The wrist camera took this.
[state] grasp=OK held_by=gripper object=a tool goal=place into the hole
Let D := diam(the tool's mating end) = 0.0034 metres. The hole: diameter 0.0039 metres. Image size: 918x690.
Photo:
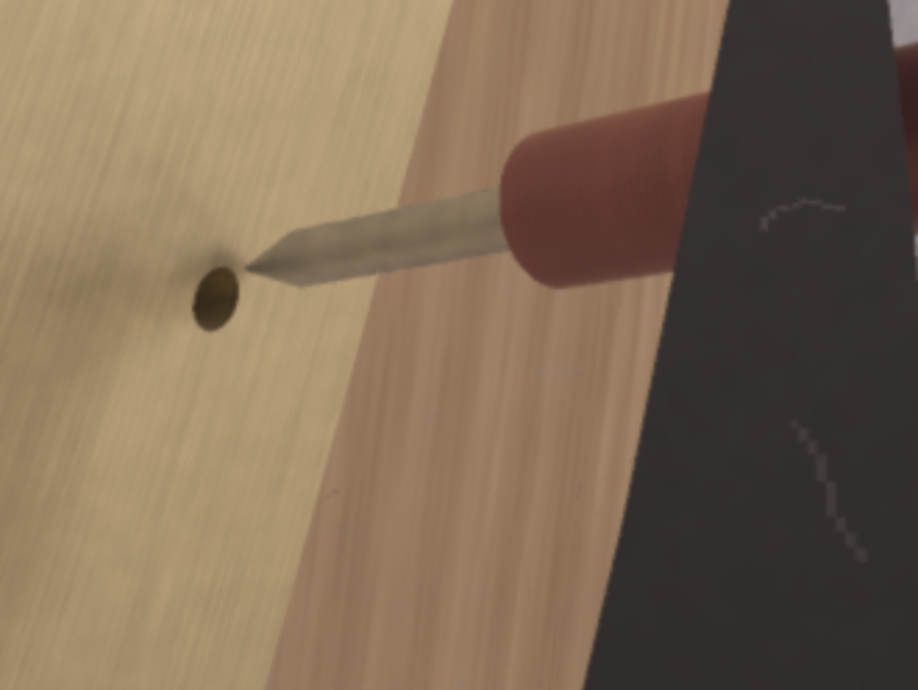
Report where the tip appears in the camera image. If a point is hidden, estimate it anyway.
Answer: (248,268)
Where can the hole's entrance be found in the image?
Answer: (216,299)
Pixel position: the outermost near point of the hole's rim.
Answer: (194,294)
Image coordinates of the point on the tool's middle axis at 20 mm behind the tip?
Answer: (473,224)
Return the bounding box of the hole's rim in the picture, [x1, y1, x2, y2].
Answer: [192, 266, 239, 331]
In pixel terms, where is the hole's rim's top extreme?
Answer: (225,267)
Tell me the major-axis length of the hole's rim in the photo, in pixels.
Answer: 67
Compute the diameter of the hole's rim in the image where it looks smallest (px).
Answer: 44
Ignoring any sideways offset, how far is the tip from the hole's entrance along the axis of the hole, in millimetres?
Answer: 0.2 mm
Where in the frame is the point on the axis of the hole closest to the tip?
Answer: (219,300)
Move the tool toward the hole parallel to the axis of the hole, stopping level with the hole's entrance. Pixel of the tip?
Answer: (245,267)
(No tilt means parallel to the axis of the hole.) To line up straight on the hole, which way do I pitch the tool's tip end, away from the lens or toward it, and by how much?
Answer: Toward the lens, 15°
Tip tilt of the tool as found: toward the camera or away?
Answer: As found, the tip is tilted 15° away from the camera.
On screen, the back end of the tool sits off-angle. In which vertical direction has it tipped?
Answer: Up
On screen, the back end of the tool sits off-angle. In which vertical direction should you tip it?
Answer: Down
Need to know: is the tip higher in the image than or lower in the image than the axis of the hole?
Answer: higher
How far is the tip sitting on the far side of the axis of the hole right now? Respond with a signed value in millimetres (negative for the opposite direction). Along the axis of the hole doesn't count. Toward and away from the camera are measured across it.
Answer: 1.7
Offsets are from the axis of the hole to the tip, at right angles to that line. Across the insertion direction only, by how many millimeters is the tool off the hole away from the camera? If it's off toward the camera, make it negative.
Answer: +1.7 mm
